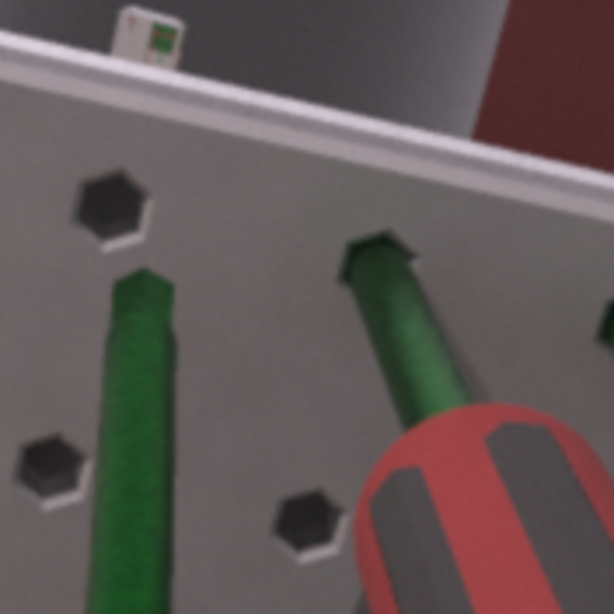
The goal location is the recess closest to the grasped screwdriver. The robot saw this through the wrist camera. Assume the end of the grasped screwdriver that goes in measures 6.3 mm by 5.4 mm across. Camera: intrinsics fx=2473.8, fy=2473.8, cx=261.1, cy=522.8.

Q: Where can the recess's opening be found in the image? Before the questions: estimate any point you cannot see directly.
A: (111,210)
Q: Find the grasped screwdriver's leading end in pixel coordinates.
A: (143,296)
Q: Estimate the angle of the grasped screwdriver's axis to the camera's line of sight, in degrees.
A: 25
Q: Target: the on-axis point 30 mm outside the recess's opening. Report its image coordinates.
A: (114,294)
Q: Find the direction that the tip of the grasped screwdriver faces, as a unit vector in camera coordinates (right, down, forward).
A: [-0.02, -0.50, 0.87]
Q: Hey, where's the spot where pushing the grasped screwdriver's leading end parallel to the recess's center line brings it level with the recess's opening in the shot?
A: (139,244)
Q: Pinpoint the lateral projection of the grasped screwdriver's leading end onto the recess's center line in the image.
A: (113,259)
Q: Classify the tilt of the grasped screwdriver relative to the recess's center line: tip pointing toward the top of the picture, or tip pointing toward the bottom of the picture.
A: Up
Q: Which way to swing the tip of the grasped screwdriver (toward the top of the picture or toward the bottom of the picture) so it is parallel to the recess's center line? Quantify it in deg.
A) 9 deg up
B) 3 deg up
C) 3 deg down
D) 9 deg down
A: D
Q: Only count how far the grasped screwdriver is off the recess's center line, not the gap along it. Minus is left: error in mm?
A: 3 mm
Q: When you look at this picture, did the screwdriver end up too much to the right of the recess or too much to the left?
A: right
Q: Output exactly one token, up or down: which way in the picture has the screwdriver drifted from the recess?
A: down
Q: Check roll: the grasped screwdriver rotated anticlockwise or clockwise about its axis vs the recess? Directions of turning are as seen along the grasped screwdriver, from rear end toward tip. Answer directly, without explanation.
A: Anticlockwise
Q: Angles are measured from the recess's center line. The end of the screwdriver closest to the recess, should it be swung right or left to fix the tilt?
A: It should be swung left.
